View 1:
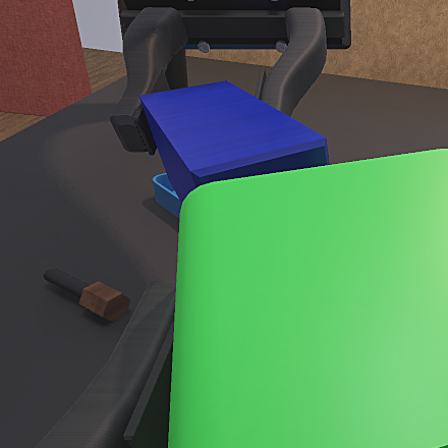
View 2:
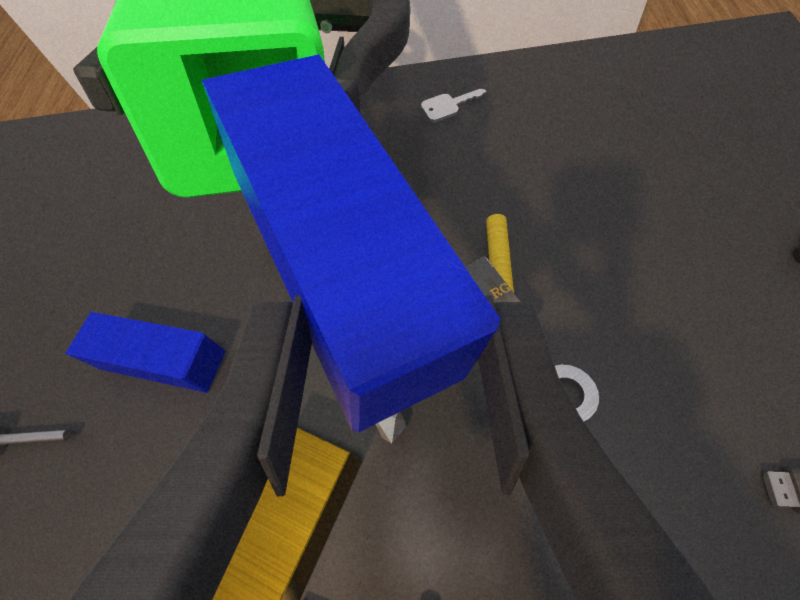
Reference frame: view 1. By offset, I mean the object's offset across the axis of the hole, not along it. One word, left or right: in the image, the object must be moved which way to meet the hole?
right

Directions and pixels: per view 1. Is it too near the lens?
Yes

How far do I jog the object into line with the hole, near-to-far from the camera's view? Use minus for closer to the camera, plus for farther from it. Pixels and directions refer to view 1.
+2.2 mm

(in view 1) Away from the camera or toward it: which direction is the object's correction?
Away from the camera.

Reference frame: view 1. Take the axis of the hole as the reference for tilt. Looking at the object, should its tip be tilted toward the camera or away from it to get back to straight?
away

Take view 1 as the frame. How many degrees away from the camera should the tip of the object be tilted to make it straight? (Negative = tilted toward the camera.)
9°

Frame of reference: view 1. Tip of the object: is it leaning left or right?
Right.

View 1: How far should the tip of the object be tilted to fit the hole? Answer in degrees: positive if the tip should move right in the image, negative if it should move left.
-15°

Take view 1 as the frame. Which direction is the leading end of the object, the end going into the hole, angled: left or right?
right
